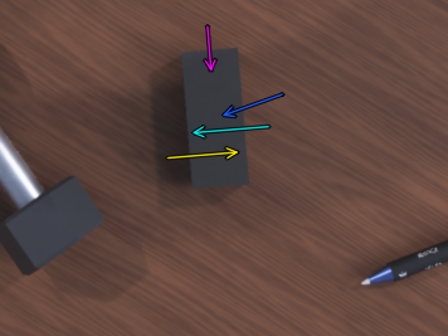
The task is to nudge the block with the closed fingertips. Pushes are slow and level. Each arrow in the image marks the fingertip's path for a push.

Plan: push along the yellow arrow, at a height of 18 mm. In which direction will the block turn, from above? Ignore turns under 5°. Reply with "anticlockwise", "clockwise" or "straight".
anticlockwise
